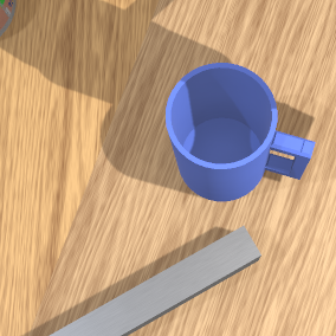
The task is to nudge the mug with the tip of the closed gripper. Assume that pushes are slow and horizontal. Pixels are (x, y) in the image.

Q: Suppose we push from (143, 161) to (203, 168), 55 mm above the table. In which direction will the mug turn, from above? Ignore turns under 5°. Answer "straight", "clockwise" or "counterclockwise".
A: counterclockwise
